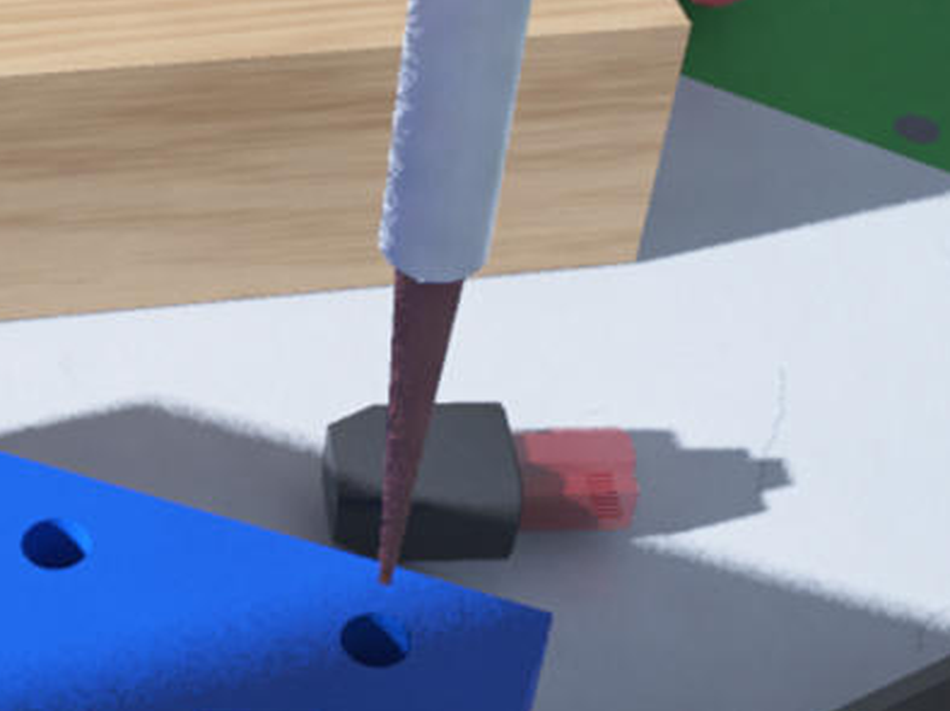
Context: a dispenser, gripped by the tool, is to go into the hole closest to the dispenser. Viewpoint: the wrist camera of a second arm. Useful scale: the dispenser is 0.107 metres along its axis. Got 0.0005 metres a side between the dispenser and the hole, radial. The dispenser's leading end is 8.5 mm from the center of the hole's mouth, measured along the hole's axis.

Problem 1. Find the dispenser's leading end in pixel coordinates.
(385, 581)
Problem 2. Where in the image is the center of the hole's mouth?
(375, 640)
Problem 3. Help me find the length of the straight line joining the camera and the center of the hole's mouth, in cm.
20.4 cm
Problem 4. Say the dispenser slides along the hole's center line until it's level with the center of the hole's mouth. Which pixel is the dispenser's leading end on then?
(376, 640)
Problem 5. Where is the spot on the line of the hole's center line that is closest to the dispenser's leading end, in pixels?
(384, 581)
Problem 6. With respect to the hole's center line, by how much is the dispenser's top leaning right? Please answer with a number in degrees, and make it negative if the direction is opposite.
0
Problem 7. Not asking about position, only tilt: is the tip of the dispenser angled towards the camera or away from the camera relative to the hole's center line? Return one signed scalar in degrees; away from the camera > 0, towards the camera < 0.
0
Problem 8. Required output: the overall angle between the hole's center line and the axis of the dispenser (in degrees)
0 degrees
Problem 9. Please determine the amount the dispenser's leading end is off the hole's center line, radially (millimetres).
0.1 mm
